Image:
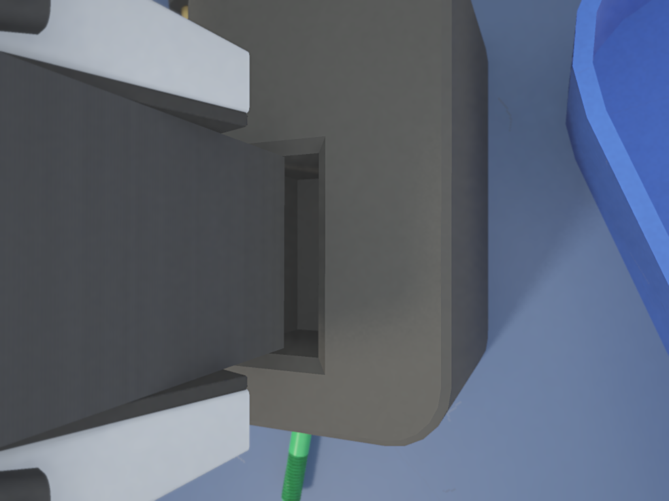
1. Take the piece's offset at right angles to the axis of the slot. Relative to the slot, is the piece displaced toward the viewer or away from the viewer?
Away from the viewer

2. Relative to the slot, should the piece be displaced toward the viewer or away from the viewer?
Toward the viewer
